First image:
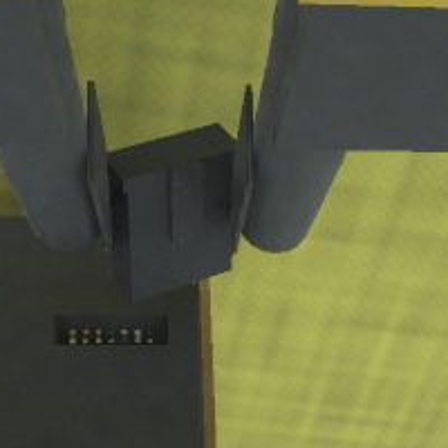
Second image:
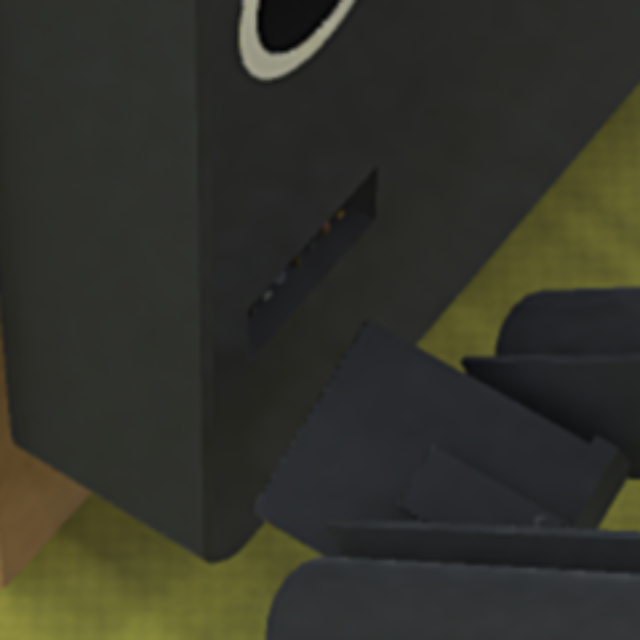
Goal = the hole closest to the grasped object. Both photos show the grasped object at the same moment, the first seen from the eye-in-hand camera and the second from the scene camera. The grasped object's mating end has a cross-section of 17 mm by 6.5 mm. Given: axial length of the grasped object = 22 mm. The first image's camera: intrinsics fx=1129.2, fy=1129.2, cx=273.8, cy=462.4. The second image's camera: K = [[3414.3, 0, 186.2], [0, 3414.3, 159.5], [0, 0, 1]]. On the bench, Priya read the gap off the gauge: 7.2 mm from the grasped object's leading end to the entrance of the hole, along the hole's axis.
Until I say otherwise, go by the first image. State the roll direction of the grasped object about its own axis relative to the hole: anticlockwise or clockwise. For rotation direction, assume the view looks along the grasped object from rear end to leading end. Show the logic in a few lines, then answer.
Across its leading end, its midline runs from [122, 291] to [221, 259]
Matched to the hole, that would run from [117, 274] to [228, 275]
So it's rolled about 27° anticlockwise
Final answer: anticlockwise
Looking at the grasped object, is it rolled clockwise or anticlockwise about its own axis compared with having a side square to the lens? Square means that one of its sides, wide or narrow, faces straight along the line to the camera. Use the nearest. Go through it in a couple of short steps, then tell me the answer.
Across its leading end, its midline runs from [122, 291] to [221, 259]
Square to the camera, that would run from [117, 274] to [228, 275]
So it's rolled about 27° anticlockwise
Final answer: anticlockwise
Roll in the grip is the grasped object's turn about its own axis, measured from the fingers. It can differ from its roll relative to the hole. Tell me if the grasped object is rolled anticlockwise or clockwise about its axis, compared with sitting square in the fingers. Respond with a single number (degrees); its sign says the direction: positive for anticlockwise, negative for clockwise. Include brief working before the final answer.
Across its leading end, its midline runs from [122, 291] to [221, 259]
Square in the fingers, that would run from [117, 274] to [228, 275]
So it's rolled about 27° anticlockwise
Final answer: 27
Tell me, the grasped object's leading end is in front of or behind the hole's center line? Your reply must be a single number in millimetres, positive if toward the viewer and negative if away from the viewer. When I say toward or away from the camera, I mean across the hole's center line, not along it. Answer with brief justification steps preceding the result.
The first image: leading end at [173, 275], hole at [111, 329]
The second image: leading end at [318, 422], hole at [313, 263]
Let g be the gap along the axis, d the offset away from the first image's camera, and s the offset to the right in the first image
s ≈ 9.8 mm
In the first image it looks 7.8 mm out along the axis: 0.75 g + 0.67 d - 0.02 s = 7.8
In the second image it looks 6.2 mm out along the axis: 0.94 g + 0.29 d - 0.18 s = 6.2
Solving: g = 7.3 mm, d = 3.7 mm
Final answer: -3.7
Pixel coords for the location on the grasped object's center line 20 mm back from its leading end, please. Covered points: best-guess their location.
[172, 163]
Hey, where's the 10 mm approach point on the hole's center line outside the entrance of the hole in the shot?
[108, 278]
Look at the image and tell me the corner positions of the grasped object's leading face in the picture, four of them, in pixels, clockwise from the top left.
[113, 279], [211, 248], [231, 271], [132, 304]
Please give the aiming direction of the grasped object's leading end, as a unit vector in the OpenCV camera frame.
[-0.06, 0.66, 0.75]
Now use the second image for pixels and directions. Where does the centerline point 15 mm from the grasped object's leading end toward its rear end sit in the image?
[483, 518]
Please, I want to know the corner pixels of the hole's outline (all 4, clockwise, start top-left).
[377, 164], [375, 220], [248, 363], [248, 309]
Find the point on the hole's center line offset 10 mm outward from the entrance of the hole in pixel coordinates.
[420, 323]
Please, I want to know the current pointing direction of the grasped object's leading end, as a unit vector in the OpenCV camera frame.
[-0.81, -0.45, 0.38]
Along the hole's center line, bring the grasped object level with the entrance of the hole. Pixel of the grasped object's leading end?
[241, 377]
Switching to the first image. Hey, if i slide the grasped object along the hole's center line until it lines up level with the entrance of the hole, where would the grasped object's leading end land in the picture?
[173, 311]
